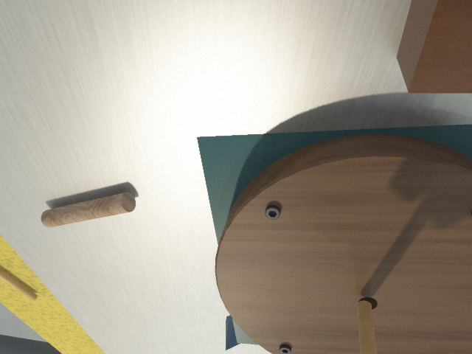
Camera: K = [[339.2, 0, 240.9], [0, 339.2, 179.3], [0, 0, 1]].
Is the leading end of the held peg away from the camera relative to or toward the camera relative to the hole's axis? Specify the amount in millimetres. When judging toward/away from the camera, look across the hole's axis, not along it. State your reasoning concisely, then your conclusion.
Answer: Tip at [364, 305], hole at [367, 303]
Gap along the axis ≈ 2.4 mm
Pushed straight in, it lands at [363, 299]
Its miss has a component of 4.9 px toward the camera
Scale that way ≈ 2.13 px/mm
Offset = 4.9 / 2.13 = 2.3 mm
Answer: toward, 2.3 mm
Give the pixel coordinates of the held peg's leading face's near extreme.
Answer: [363, 300]
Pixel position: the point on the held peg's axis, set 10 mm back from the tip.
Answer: [366, 333]
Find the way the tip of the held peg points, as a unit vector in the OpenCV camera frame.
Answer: [0.21, -0.56, 0.80]
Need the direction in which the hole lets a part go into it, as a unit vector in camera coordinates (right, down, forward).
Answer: [0.17, -0.50, 0.85]
